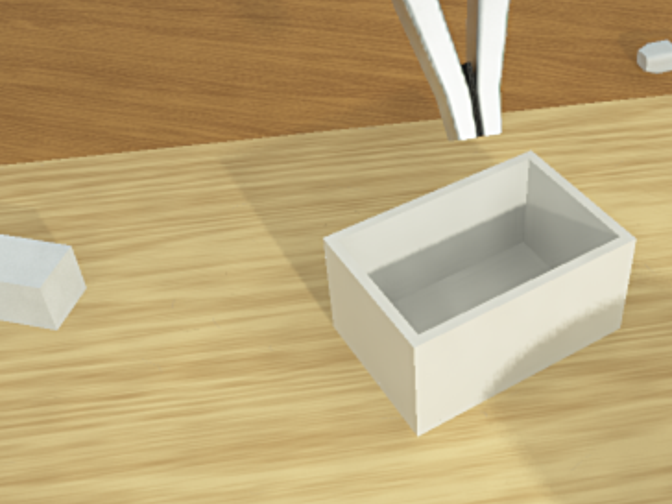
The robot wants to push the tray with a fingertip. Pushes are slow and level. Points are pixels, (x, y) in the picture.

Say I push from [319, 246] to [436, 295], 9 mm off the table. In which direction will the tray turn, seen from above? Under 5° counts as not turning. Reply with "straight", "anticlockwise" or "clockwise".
straight
